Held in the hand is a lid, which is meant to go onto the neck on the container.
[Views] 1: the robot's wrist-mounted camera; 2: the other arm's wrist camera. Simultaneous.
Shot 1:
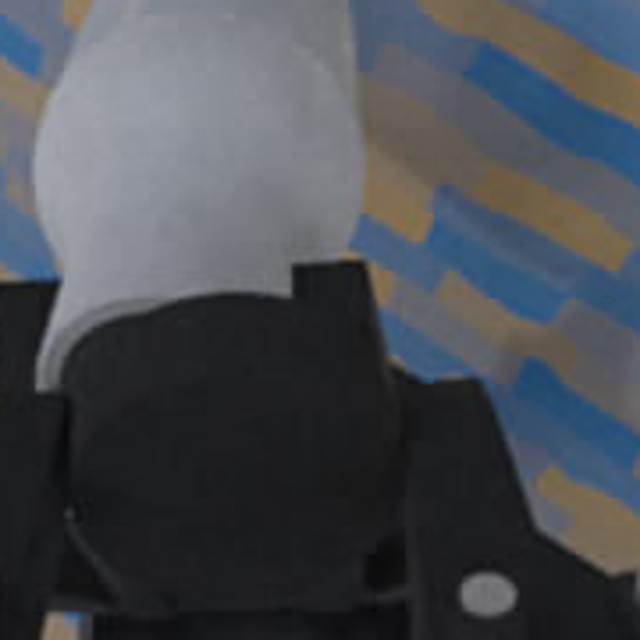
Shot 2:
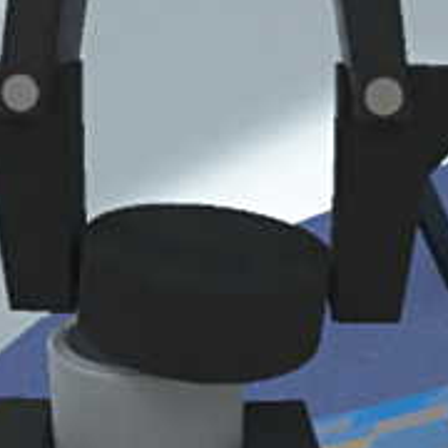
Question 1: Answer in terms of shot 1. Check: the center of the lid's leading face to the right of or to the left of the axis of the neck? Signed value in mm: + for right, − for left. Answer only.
+8

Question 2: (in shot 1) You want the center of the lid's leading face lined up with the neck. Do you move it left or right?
left

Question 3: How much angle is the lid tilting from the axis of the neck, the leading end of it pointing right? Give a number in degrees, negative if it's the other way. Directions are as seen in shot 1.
-6

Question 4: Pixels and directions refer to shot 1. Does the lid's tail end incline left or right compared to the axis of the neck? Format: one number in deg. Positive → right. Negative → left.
+6

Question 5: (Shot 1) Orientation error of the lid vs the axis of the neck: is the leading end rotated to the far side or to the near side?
near side
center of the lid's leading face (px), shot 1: [231, 414]
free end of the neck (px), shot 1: [162, 396]
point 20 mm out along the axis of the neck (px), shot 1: [141, 526]
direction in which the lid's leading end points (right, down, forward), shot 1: [-0.11, -0.45, 0.88]
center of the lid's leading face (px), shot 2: [199, 325]
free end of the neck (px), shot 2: [145, 335]
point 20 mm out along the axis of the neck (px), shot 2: [143, 198]
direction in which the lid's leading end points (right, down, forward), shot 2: [-0.10, 0.96, 0.26]
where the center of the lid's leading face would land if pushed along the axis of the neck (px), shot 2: [199, 338]
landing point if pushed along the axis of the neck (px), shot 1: [232, 401]

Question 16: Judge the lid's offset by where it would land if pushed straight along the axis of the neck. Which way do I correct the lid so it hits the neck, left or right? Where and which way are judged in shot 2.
left
